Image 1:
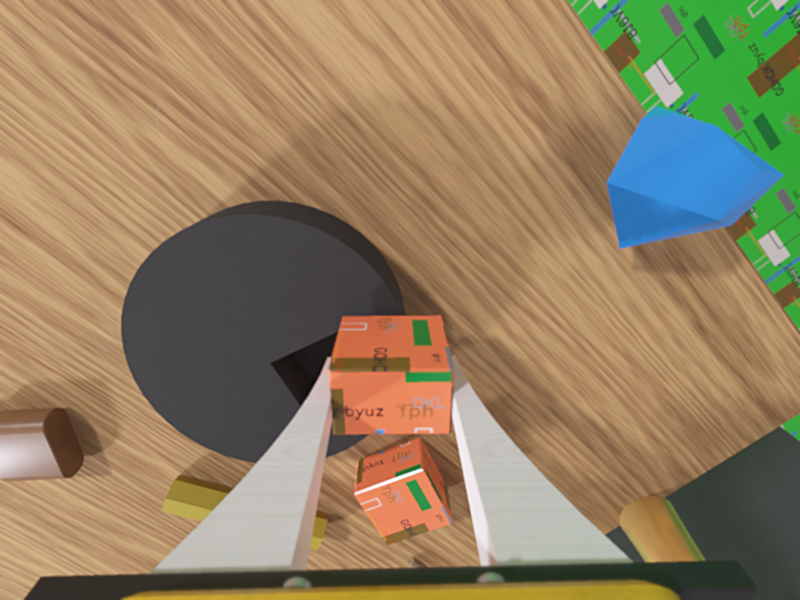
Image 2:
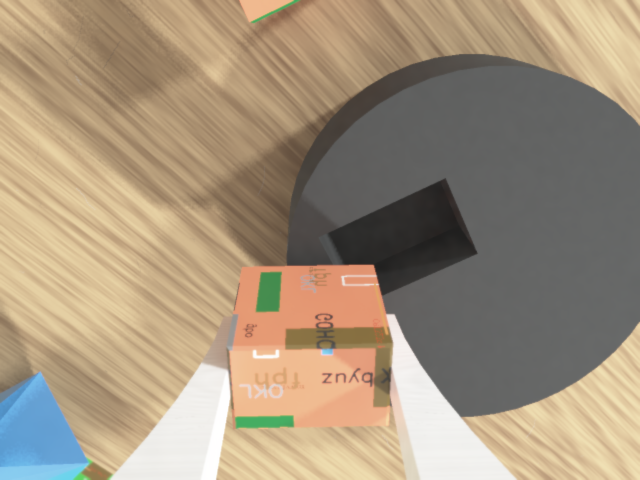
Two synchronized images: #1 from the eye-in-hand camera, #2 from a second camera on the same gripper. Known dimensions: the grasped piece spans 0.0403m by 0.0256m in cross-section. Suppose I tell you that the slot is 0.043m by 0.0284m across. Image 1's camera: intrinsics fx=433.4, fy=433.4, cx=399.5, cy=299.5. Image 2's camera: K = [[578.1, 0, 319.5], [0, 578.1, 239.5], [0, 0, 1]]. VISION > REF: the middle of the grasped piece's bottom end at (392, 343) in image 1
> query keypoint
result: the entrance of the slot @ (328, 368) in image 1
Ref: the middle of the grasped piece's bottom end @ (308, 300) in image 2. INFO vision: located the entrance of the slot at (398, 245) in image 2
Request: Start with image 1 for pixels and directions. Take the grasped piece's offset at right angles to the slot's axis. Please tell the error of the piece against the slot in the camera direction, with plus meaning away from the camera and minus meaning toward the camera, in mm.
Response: -20.3 mm

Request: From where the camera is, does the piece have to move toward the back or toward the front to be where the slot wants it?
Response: back

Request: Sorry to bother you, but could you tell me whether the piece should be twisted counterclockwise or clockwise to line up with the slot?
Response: Counterclockwise

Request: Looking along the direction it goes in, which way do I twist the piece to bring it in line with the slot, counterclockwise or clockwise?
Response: Twist it 26° counterclockwise.

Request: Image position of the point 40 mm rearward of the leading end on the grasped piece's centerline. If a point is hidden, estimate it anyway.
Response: (391, 397)

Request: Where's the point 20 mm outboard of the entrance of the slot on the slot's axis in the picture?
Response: (321, 394)

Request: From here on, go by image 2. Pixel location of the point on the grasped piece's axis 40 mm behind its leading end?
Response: (310, 380)

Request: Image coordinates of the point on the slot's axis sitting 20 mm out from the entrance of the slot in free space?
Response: (409, 274)

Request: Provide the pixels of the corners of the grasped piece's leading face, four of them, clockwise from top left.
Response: (245, 268), (370, 266), (367, 331), (249, 333)

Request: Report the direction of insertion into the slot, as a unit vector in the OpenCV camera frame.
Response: [-0.03, -0.40, 0.92]

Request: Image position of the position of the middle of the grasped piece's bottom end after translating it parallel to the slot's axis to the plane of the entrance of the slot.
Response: (308, 291)

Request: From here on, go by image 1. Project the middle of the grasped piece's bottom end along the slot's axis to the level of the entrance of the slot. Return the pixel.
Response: (392, 336)

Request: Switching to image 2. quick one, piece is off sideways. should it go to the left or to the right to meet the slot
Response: to the right

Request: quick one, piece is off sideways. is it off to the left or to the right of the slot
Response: to the left
